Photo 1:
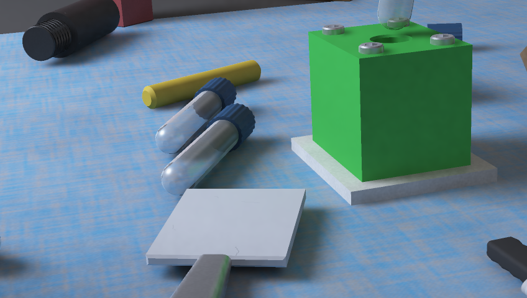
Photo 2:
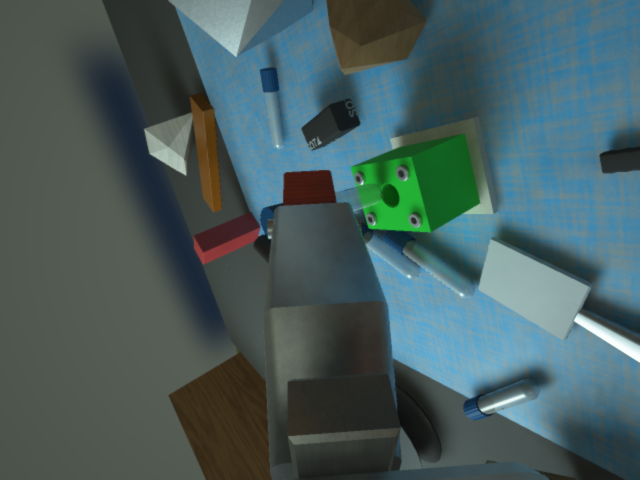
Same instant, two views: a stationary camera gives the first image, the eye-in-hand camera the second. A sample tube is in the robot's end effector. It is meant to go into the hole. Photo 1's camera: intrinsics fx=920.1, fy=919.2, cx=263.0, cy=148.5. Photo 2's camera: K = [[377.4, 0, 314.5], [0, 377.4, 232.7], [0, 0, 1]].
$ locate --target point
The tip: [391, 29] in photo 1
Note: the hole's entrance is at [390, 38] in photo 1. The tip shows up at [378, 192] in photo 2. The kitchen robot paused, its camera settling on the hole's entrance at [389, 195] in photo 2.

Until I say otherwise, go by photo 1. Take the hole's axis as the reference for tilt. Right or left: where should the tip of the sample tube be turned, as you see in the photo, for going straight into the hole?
right
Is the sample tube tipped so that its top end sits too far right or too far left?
right
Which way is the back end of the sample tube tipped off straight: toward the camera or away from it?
The back end is tipped toward the camera.
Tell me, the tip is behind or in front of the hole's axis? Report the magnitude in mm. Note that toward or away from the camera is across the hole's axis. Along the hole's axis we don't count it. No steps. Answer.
behind, 5.1 mm
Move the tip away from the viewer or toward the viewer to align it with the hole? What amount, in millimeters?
toward, 5.1 mm
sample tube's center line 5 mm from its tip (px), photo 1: [394, 11]
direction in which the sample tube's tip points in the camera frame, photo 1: [-0.12, 0.91, 0.39]
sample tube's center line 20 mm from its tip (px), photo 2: [344, 201]
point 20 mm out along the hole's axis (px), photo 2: [353, 212]
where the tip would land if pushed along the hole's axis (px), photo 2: [381, 190]
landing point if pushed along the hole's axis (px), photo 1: [391, 34]
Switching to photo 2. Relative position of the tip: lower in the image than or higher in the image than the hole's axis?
higher
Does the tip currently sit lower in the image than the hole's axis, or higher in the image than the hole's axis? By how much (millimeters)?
higher, 3.3 mm
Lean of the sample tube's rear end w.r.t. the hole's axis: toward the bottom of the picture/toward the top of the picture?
up
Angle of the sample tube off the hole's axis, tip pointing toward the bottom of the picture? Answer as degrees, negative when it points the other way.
+6.2
